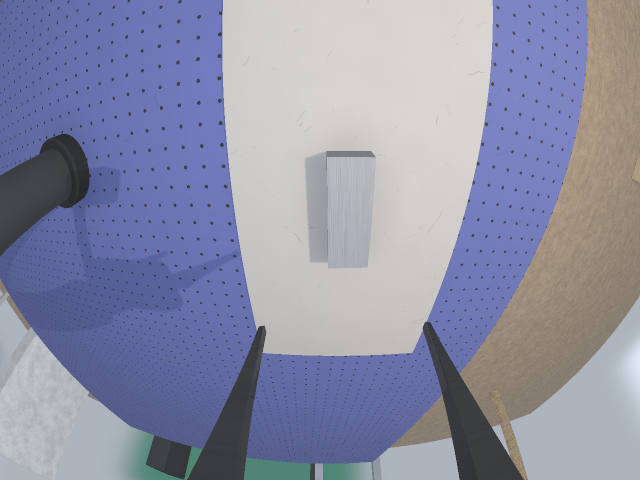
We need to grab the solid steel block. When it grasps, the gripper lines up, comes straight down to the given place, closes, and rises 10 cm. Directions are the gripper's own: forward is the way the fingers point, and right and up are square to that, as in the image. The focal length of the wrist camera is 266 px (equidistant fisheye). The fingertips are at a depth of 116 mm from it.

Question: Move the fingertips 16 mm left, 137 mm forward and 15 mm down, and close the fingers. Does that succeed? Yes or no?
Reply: No
